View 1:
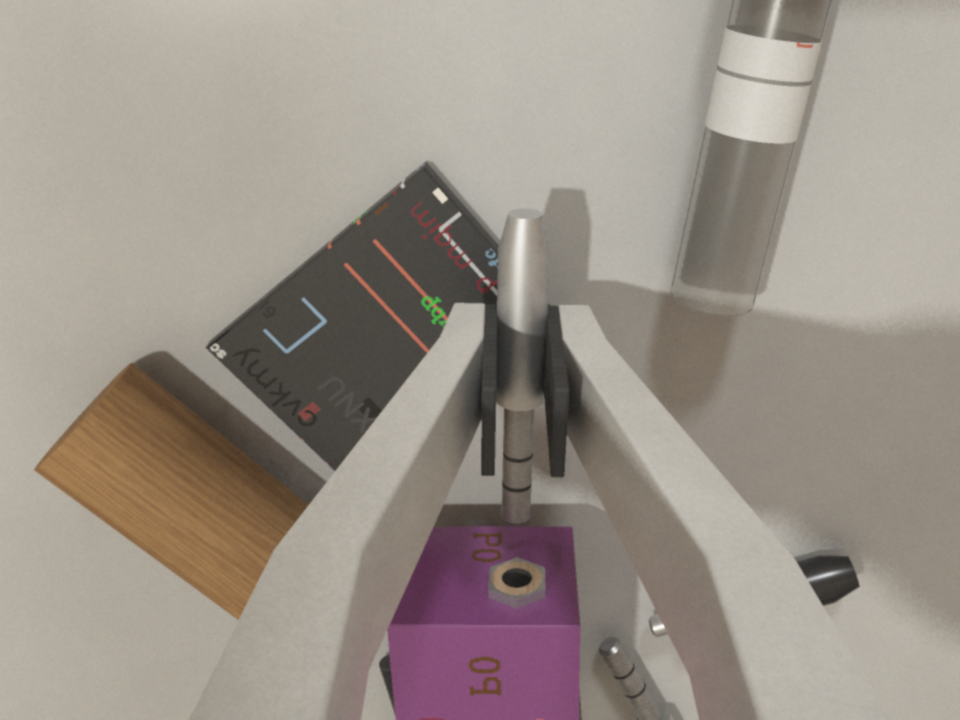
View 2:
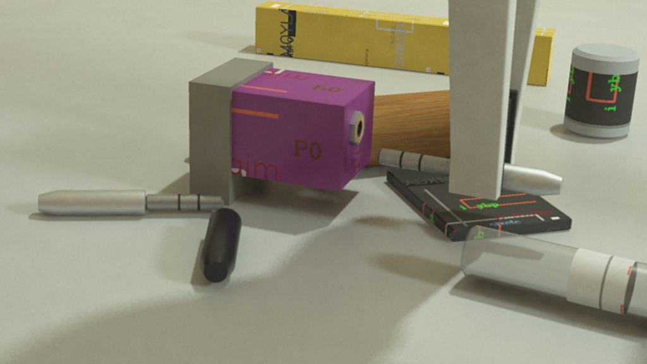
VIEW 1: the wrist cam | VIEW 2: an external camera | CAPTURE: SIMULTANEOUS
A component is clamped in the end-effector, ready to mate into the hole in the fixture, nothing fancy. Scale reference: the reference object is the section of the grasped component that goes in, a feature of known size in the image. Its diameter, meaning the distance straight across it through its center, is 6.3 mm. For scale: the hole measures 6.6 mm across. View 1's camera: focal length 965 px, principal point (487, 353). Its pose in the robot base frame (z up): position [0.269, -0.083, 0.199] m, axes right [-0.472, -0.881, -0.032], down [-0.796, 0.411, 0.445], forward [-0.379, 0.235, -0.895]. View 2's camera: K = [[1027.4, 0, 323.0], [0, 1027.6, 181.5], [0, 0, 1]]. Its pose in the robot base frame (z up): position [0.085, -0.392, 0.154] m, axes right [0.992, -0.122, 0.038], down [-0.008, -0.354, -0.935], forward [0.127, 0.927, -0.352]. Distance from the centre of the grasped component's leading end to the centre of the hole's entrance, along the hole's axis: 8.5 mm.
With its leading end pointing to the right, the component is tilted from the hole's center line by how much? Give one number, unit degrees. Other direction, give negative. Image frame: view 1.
-2

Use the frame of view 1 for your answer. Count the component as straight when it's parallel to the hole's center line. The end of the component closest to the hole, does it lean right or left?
It leans left.

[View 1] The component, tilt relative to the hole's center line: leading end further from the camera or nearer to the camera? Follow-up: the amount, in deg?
0°

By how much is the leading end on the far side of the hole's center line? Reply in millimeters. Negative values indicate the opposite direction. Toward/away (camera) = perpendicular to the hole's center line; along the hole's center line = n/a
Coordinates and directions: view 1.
+9.7

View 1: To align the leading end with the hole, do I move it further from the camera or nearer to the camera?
nearer
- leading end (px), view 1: (515, 518)
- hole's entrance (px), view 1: (516, 577)
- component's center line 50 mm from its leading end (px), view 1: (522, 310)
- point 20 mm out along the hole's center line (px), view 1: (515, 500)
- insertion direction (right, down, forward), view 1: [0.03, 0.90, 0.44]
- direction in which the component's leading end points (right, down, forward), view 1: [-0.01, 0.90, 0.45]
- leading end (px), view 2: (379, 155)
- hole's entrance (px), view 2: (359, 128)
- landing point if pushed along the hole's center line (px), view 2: (358, 152)
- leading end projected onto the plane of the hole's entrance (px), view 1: (516, 549)

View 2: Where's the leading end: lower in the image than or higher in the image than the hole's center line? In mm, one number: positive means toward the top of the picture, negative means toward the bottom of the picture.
-9.1

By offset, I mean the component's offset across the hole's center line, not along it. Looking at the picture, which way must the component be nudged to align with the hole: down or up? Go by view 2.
Up
